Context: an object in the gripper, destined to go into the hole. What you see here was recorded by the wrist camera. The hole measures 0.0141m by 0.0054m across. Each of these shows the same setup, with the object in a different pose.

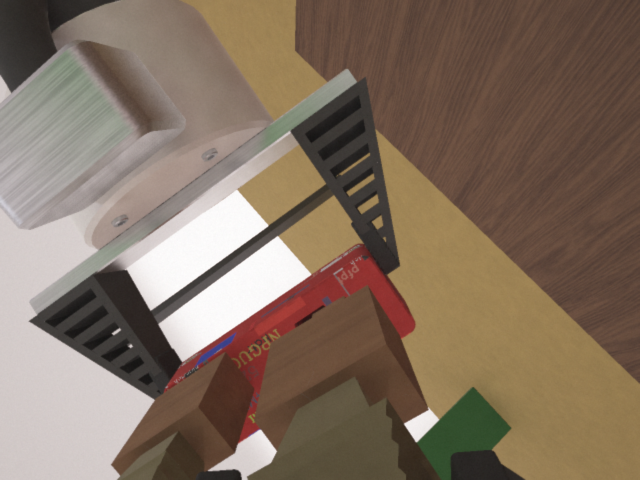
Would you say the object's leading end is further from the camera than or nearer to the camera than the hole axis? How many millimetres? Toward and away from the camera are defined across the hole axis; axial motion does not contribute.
Nearer, 7 mm
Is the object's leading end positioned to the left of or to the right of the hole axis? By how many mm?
Right, 5 mm
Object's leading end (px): [332, 311]

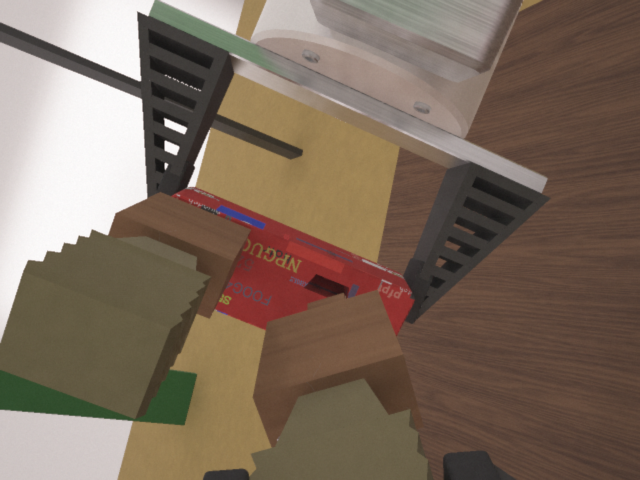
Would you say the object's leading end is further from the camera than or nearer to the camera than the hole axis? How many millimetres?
Further, 1 mm
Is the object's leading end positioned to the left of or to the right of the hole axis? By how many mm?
Left, 1 mm
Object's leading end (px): [328, 305]
